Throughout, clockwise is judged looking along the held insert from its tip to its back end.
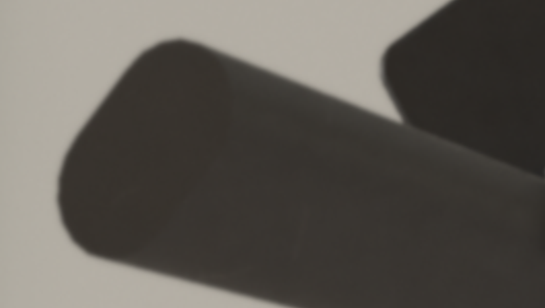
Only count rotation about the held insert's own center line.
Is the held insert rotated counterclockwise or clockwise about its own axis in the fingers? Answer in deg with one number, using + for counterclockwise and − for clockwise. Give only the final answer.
18

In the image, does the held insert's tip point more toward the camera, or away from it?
Toward
